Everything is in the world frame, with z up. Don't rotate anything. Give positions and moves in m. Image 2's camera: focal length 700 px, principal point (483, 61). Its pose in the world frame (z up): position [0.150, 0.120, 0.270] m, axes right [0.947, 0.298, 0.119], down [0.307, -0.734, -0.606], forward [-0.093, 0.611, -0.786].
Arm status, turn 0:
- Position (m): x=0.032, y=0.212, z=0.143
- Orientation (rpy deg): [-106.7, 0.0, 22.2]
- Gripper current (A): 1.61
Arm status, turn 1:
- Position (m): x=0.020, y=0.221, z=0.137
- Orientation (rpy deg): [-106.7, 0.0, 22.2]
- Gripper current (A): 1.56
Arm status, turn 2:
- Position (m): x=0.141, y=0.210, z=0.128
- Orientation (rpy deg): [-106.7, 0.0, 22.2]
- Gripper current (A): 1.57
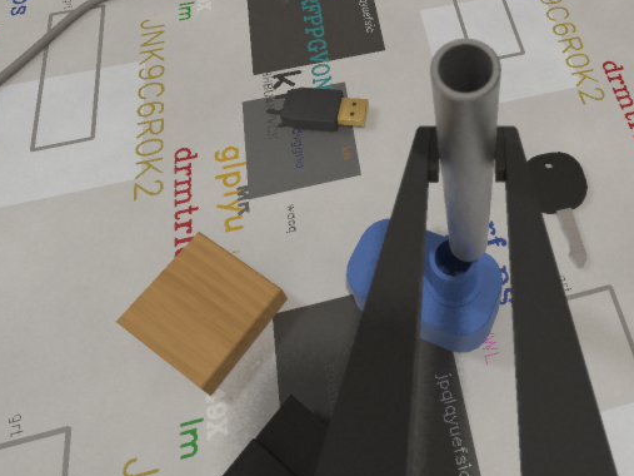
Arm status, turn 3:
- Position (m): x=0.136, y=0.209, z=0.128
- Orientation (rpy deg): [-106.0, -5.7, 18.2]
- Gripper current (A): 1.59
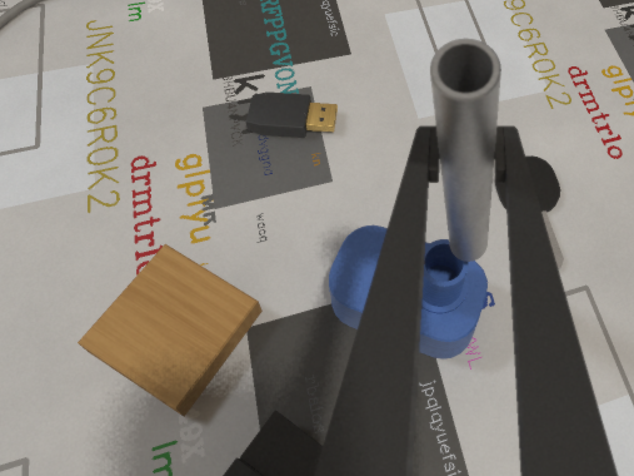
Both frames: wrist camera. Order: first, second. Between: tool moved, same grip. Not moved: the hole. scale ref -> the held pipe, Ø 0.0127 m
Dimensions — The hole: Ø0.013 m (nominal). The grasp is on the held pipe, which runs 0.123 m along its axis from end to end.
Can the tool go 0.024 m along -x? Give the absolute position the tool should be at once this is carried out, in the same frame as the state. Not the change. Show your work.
Now at x=0.136, y=0.209, z=0.128
Move by x=-0.024, y=0.000, z=0.000
x: 0.136 - 0.024 = 0.112
y: 0.209 + 0.000 = 0.209
z: 0.128 + 0.000 = 0.128
Final answer: x=0.112, y=0.209, z=0.128
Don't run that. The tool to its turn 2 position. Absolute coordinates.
x=0.141, y=0.210, z=0.128
